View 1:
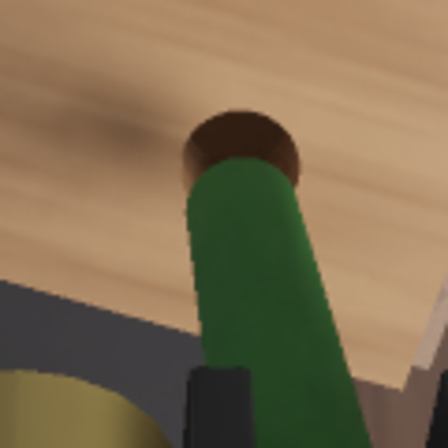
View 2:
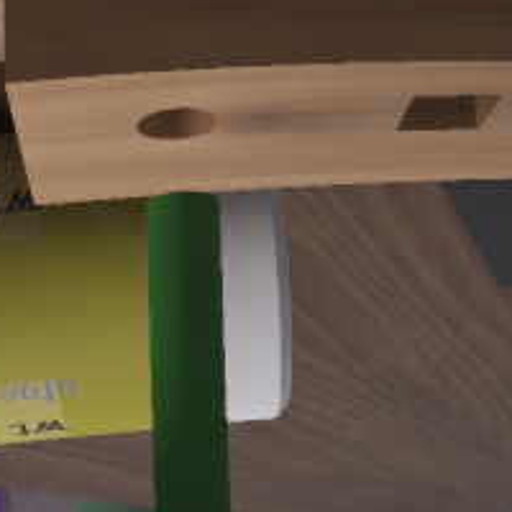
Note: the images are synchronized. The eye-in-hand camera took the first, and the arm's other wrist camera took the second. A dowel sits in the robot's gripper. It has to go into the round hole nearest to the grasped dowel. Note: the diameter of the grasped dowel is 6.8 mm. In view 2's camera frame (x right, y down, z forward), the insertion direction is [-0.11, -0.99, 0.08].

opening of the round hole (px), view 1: [240, 167]
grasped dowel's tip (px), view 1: [241, 211]
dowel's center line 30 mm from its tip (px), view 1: [290, 438]
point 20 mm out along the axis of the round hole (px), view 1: [245, 285]
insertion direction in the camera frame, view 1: [0.07, -0.27, 0.96]
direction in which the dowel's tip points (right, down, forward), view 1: [0.02, -0.27, 0.96]
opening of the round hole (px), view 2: [177, 124]
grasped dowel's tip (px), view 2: [183, 202]
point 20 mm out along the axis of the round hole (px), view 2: [194, 325]
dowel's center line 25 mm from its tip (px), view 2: [191, 467]
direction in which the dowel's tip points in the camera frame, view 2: [-0.05, -1.00, 0.07]
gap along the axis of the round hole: 0.0081 m
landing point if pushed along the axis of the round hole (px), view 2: [177, 124]
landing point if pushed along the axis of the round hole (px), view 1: [239, 168]
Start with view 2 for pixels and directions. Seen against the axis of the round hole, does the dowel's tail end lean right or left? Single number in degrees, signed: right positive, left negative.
-3
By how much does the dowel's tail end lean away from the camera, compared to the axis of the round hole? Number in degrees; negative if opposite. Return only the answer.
1
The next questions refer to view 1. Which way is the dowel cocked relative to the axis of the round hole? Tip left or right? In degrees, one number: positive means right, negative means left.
-3
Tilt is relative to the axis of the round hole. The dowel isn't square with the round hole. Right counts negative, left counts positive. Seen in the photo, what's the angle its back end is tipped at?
-3°
